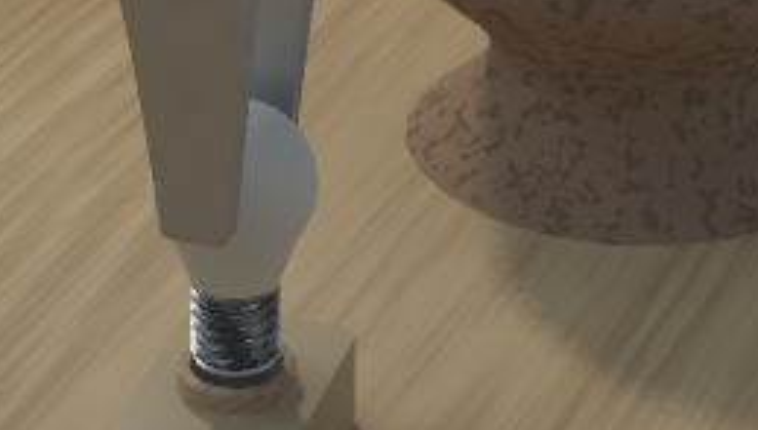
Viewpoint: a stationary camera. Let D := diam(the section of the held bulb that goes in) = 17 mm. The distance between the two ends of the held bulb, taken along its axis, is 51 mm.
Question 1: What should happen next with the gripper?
It's lined up and straight, so slide it straight in.
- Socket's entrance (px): [236, 362]
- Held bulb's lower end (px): [235, 355]
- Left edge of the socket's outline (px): [189, 363]
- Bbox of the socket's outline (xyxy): [189, 337, 284, 388]
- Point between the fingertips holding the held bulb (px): [230, 192]
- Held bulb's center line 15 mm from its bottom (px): [235, 284]
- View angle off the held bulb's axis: 59°
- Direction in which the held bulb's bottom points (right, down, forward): [0.00, 0.94, 0.34]
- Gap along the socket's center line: 2 mm
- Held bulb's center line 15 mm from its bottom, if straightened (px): [235, 285]
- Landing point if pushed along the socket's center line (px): [235, 362]
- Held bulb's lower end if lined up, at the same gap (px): [236, 354]
